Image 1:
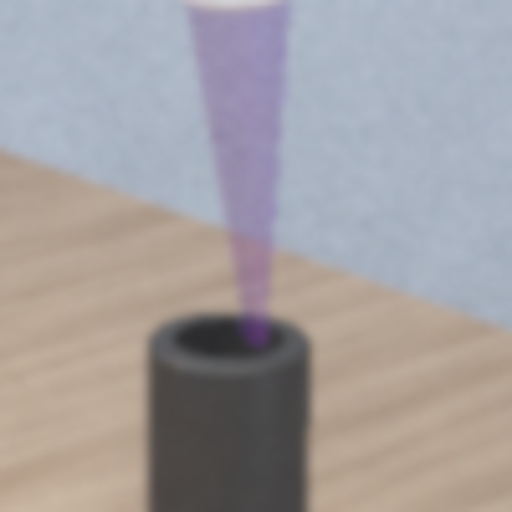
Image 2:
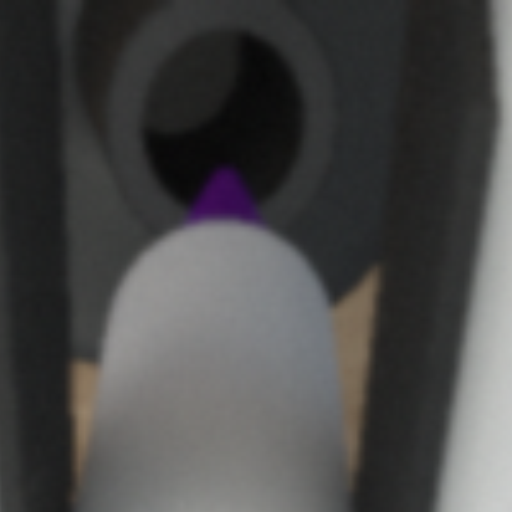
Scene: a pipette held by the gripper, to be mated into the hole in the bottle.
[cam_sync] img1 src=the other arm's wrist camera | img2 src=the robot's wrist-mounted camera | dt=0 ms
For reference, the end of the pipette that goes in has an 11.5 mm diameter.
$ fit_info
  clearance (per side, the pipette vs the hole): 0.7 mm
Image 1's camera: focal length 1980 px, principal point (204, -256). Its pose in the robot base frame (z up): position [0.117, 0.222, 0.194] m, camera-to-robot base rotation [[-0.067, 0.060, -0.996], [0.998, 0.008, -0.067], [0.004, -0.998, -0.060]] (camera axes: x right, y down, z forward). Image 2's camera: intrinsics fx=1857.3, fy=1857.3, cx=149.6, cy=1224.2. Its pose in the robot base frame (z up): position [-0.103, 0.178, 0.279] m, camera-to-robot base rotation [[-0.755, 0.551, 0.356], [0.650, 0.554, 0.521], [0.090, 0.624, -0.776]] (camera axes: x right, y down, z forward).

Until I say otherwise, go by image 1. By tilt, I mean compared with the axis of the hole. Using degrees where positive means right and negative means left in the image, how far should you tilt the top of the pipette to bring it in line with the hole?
3°

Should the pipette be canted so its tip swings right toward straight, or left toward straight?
Left

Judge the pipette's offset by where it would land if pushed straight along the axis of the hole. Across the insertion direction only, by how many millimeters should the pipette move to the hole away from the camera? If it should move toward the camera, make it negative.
+3 mm

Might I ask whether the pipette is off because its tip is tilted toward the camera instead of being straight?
No

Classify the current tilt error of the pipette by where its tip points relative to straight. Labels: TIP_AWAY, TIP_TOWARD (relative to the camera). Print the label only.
TIP_AWAY
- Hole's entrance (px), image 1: (229, 338)
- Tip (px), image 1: (256, 340)
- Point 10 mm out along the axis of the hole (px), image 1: (229, 252)
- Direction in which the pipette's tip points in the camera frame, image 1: [0.05, 0.98, 0.18]
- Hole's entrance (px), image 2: (223, 125)
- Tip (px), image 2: (226, 186)
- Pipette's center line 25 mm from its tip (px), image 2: (222, 272)
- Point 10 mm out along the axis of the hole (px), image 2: (239, 147)
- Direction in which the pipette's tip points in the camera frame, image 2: [0.04, -0.66, 0.75]
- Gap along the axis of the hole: 1 mm
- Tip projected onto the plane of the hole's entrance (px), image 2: (224, 184)
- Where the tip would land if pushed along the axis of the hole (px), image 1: (256, 347)
